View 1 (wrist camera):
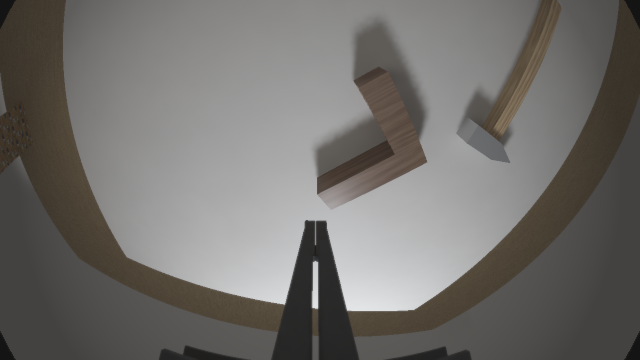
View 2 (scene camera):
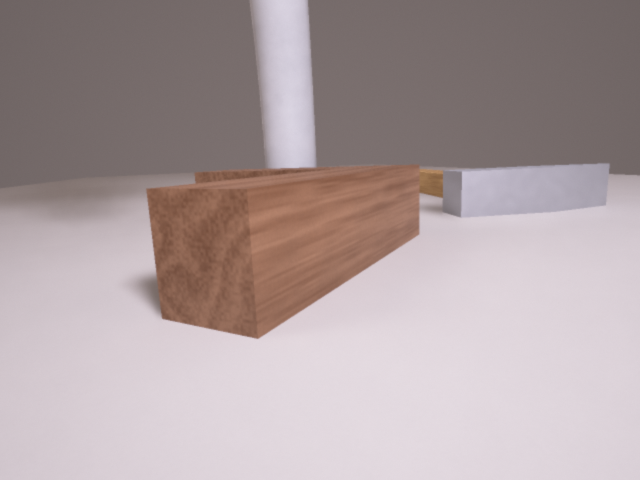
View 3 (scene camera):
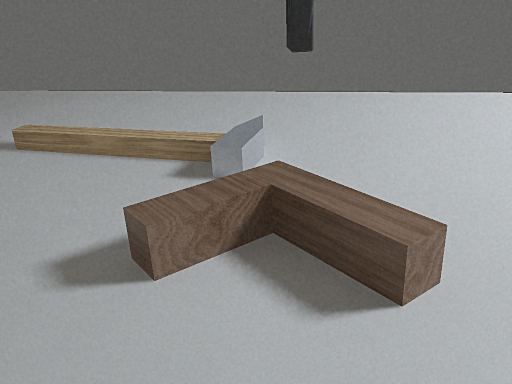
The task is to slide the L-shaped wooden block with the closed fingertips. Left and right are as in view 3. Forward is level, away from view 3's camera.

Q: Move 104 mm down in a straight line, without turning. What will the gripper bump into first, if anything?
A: Nothing
